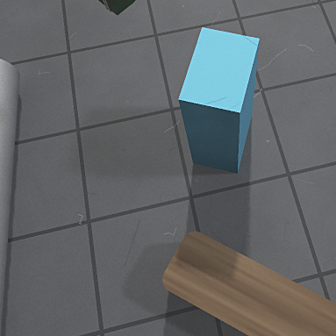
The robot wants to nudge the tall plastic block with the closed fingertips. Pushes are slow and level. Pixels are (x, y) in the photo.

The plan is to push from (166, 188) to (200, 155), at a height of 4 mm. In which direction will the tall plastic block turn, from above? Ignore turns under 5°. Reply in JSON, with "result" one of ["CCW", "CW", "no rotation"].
{"result": "no rotation"}
